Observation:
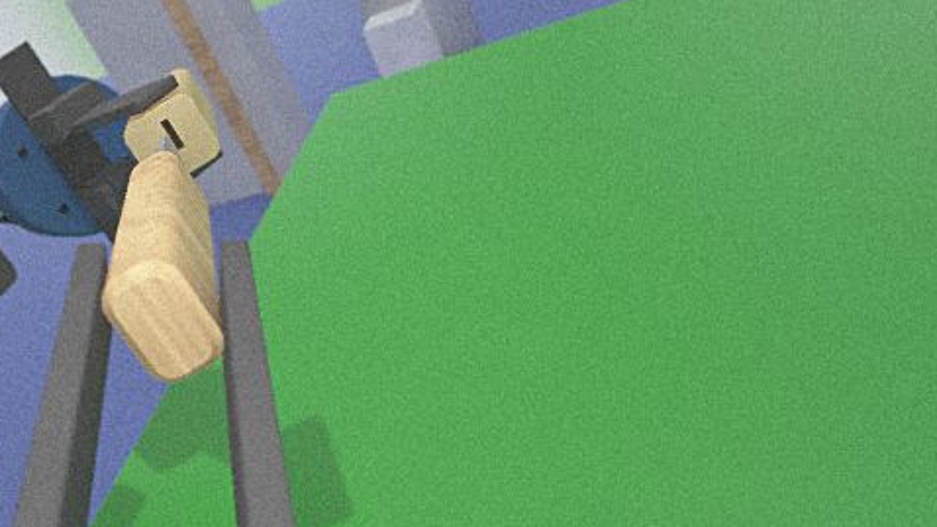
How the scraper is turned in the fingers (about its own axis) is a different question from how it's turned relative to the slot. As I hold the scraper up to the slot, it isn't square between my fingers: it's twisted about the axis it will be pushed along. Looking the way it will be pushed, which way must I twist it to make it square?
Clockwise
